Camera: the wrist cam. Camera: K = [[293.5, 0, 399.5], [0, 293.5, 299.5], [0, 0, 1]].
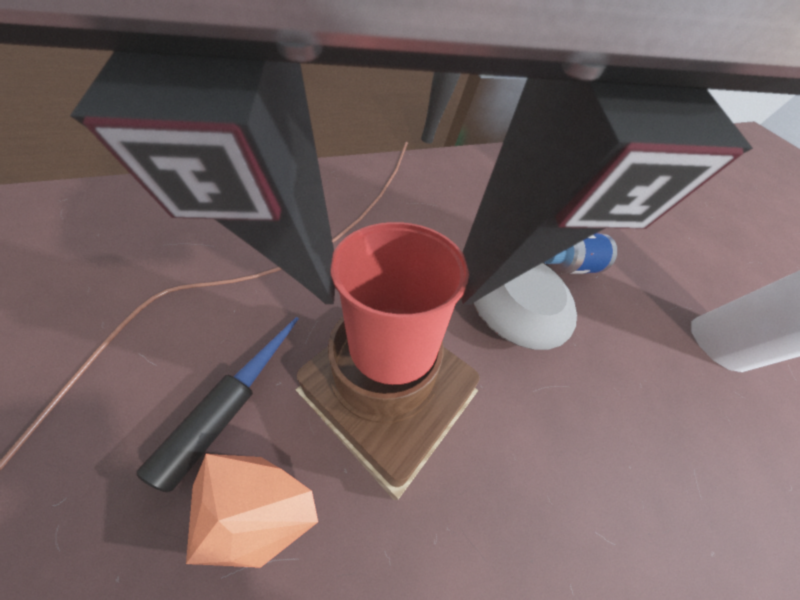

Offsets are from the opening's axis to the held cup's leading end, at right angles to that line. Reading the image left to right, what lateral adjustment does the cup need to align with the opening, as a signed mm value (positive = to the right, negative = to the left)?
-3 mm
